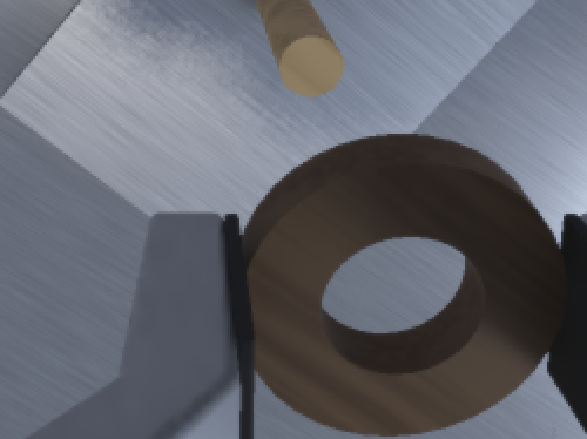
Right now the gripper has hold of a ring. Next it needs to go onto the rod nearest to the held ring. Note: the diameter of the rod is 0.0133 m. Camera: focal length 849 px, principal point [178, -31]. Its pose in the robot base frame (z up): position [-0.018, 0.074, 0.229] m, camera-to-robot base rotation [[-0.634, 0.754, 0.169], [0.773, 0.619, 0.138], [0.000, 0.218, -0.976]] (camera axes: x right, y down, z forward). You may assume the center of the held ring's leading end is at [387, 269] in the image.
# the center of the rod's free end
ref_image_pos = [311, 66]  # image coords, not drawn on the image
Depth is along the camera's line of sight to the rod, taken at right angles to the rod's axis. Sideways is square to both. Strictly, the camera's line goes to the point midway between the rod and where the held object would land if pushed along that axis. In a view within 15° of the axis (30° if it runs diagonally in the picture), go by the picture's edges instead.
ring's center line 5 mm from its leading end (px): [397, 295]
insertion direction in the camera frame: [0.00, -0.22, 0.98]
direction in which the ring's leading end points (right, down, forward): [-0.02, -0.30, 0.95]
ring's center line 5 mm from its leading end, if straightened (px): [397, 291]
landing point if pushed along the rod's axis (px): [310, 88]

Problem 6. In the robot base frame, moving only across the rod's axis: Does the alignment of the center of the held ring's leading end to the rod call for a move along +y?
no

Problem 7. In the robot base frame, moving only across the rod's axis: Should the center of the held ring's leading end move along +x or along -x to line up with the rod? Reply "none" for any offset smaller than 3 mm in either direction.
-x

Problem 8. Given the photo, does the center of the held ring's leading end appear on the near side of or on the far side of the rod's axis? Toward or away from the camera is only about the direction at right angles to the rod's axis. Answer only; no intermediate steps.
far side

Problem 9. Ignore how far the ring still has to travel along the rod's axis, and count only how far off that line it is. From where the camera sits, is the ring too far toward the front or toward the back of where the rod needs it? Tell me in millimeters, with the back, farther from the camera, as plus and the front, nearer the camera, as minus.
+4 mm

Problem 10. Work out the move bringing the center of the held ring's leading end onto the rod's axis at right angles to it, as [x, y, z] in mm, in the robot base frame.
[-3.8, -3.0, 0.0]

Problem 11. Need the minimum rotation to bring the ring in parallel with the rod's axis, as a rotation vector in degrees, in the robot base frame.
[4, -3, 0]

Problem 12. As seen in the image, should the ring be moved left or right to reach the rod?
Right

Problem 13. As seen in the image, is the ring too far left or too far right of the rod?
Too far left

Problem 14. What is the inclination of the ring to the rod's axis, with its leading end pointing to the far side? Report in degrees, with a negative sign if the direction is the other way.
-5.1

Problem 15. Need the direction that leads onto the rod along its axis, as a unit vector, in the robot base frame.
[0.00, 0.00, -1.00]
